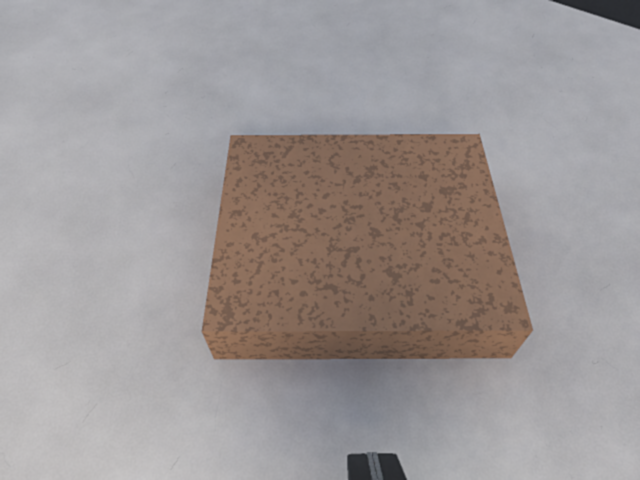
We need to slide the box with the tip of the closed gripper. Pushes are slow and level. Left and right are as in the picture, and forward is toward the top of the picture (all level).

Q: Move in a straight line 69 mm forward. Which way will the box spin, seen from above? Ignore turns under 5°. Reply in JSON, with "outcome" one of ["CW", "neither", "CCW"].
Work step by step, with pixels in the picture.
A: The push goes from [371, 459] to [361, 282].
In the picture, it goes mostly up.
The center of mass is at [358, 236].
The push's line passes through the center of mass.
Pushing up, through the center of mass, slides it with almost no turn.
Answer: {"outcome": "neither"}

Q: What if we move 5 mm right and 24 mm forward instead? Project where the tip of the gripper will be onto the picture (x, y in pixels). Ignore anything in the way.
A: [382, 390]

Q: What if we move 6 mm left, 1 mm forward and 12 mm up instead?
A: [354, 448]
